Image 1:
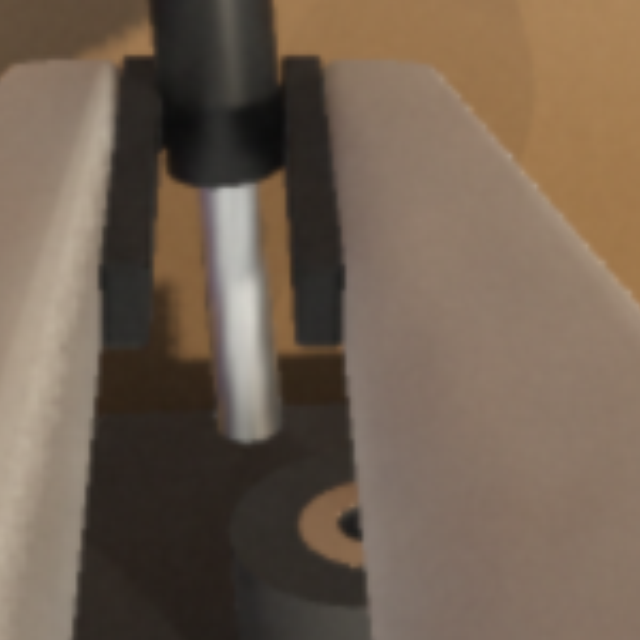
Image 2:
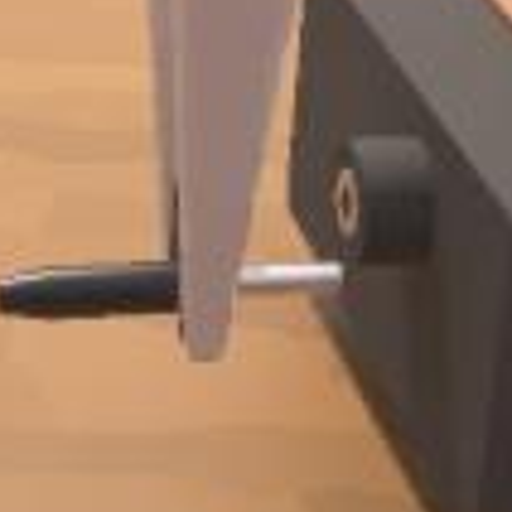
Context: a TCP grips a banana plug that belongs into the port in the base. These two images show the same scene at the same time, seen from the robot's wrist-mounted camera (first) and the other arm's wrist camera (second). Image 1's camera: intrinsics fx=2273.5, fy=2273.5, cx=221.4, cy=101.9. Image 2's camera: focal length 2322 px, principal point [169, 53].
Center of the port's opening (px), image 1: [377, 522]
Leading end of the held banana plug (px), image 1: [250, 432]
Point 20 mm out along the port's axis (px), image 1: [359, 210]
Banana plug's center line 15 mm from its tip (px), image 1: [230, 210]
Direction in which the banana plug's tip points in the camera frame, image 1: [0.09, 0.92, 0.38]
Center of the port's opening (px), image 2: [346, 203]
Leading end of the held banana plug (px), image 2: [341, 277]
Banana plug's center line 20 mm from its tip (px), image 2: [197, 285]
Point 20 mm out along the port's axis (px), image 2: [203, 210]
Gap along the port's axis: 2.2 mm
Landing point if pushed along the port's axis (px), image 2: [357, 277]
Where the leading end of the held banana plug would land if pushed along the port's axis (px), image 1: [253, 462]

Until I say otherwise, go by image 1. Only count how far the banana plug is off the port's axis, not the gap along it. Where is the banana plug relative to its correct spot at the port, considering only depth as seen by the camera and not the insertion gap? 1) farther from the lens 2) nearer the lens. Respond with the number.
1

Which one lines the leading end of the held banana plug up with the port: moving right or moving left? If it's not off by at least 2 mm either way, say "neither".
Right

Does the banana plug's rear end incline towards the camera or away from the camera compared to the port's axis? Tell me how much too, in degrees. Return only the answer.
0°

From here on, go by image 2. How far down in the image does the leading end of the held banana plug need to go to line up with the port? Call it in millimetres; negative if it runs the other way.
-10.0

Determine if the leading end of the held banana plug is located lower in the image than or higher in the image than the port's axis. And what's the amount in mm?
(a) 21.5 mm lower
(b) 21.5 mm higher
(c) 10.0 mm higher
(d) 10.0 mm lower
d
